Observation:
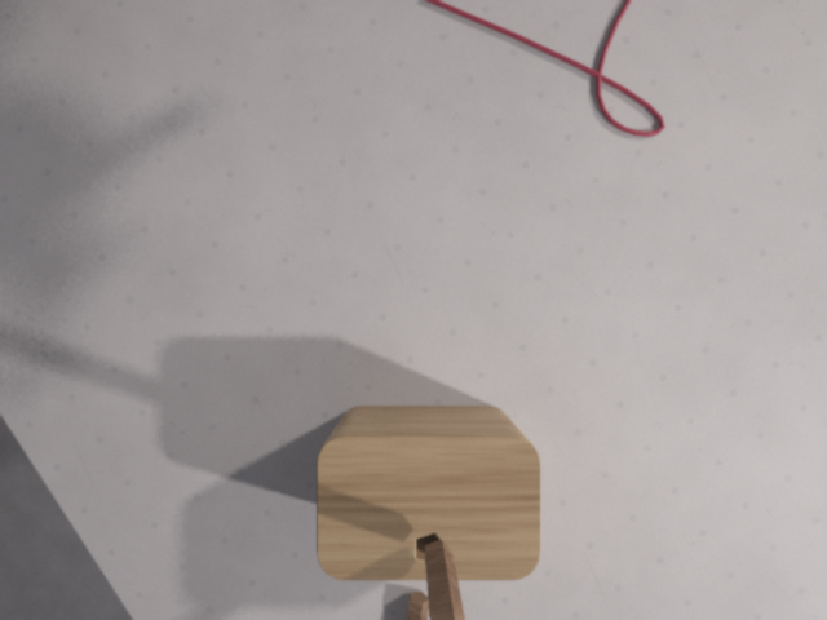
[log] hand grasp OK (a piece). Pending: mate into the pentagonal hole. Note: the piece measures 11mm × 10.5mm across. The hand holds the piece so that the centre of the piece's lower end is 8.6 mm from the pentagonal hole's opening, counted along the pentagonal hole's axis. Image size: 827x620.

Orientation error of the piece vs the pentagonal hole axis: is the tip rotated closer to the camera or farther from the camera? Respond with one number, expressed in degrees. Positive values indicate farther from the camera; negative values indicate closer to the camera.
0.0

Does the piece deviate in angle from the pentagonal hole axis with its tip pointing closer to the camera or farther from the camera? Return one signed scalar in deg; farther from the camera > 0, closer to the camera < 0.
0.0

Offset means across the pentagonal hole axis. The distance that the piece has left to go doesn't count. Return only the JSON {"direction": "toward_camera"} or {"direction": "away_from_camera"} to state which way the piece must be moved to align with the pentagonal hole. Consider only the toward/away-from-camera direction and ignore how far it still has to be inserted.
{"direction": "away_from_camera"}
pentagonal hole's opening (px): [429, 549]
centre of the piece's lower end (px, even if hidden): [437, 553]
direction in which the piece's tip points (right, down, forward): [-0.02, 0.00, 1.00]
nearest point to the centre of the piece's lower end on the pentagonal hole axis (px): [430, 561]
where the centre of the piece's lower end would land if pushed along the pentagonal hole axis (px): [436, 541]
